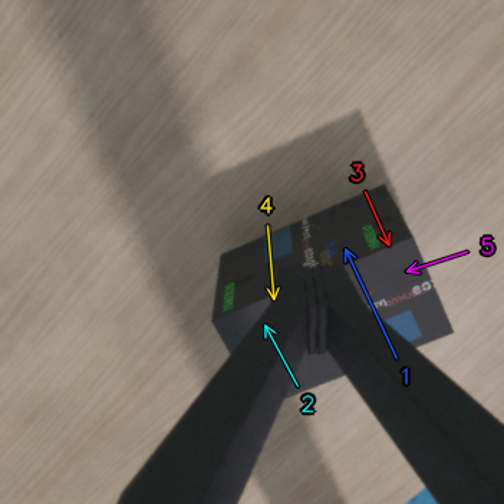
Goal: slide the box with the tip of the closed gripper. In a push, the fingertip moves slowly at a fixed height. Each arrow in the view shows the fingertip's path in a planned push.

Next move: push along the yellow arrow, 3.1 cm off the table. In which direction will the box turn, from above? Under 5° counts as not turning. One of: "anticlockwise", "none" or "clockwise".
anticlockwise
